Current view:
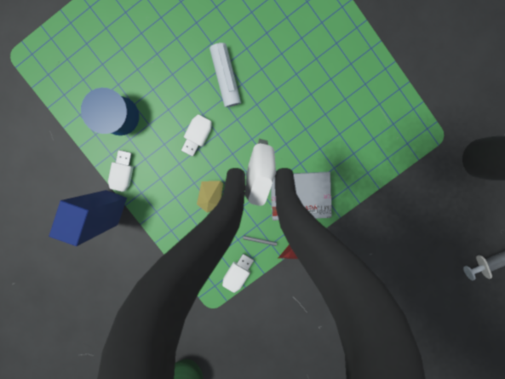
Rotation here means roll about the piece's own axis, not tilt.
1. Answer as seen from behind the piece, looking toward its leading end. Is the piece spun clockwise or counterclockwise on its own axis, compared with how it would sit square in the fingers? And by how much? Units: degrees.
Clockwise, 16°

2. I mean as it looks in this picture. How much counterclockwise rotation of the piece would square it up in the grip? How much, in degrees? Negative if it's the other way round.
16

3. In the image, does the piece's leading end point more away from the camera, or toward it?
Away

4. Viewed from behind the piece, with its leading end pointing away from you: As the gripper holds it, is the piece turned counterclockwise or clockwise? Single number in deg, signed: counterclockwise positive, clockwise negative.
-16

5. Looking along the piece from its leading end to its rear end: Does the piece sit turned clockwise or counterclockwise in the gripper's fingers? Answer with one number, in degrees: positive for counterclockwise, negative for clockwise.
16
